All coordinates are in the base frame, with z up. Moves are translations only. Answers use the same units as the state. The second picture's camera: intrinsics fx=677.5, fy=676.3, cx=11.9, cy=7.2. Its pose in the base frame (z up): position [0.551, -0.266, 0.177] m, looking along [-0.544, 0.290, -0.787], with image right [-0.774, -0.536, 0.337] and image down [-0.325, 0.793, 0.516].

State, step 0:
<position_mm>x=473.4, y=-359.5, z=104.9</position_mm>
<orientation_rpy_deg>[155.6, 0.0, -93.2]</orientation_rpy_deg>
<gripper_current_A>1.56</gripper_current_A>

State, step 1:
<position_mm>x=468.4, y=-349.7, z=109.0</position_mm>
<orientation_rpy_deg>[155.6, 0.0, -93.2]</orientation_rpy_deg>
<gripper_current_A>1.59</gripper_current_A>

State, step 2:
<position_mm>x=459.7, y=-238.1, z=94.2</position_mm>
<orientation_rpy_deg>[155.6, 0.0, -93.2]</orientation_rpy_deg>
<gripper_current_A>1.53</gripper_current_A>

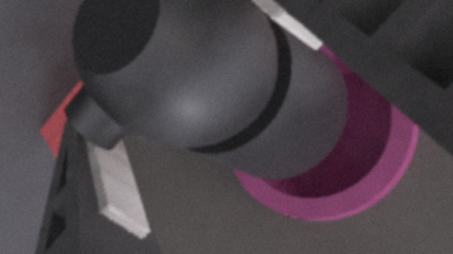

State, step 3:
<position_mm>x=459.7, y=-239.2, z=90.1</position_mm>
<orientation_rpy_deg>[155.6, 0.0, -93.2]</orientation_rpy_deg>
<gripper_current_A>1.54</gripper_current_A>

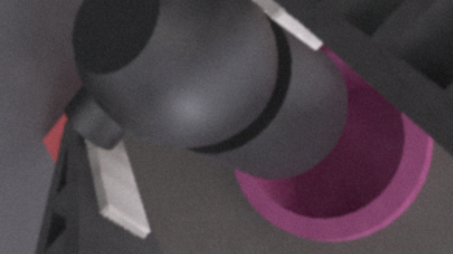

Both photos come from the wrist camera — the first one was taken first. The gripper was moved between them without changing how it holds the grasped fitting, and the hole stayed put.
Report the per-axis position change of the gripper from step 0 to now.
x=-13.7, y=120.3, z=-14.8

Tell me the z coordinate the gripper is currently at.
90.1 mm
